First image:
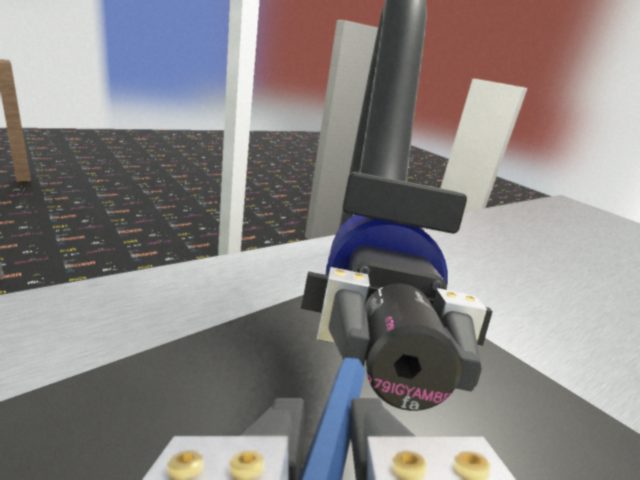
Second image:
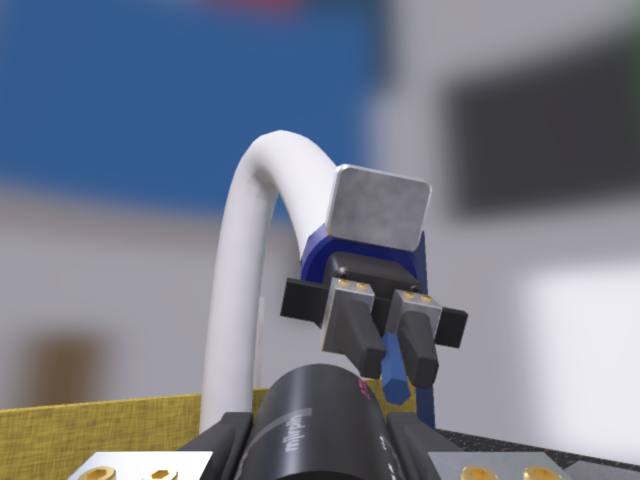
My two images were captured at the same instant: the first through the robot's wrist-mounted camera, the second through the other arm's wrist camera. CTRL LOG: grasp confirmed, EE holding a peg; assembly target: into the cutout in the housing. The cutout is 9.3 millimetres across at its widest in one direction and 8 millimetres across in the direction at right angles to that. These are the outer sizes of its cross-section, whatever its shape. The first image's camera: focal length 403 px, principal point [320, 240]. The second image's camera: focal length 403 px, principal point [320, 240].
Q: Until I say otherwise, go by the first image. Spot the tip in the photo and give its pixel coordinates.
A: [351, 369]
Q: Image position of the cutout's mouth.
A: [407, 366]
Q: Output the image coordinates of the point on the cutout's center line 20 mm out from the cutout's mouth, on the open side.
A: [417, 403]
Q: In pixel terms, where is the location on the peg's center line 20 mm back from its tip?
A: [341, 406]
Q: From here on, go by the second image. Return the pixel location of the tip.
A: [396, 391]
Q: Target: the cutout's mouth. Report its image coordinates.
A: [330, 418]
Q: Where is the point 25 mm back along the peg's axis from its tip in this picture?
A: [392, 362]
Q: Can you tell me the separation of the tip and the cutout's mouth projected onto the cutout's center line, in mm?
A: 12.6
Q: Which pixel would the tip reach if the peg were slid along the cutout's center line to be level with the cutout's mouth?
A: [406, 411]
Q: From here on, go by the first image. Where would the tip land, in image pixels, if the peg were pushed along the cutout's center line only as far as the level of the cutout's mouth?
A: [351, 350]
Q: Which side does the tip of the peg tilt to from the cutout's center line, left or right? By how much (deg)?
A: 7 degrees right
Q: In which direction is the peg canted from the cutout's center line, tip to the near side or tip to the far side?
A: Far side
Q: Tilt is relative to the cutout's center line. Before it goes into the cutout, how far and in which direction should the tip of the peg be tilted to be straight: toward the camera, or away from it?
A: 4° toward the camera
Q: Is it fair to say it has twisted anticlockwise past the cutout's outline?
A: Yes
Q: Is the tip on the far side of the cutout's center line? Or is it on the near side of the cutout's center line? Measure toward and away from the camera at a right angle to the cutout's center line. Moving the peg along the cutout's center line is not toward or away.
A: Near side
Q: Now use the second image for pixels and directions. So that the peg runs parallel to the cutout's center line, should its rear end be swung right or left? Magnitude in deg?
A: 8 degrees left
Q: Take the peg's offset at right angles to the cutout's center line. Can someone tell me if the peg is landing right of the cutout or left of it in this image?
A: It's landing right of it.
